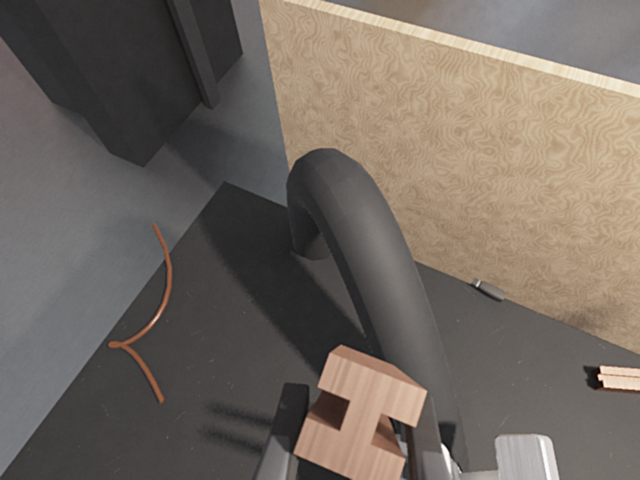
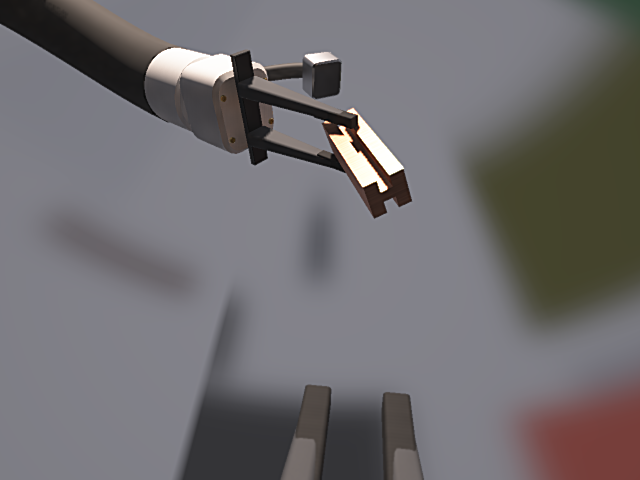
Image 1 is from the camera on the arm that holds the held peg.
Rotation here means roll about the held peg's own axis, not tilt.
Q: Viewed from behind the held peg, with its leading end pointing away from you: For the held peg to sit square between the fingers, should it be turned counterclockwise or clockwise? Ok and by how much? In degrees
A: 16.1° counterclockwise

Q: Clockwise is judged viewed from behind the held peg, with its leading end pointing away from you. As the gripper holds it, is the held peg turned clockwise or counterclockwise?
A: Clockwise

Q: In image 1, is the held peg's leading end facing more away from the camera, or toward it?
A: Away
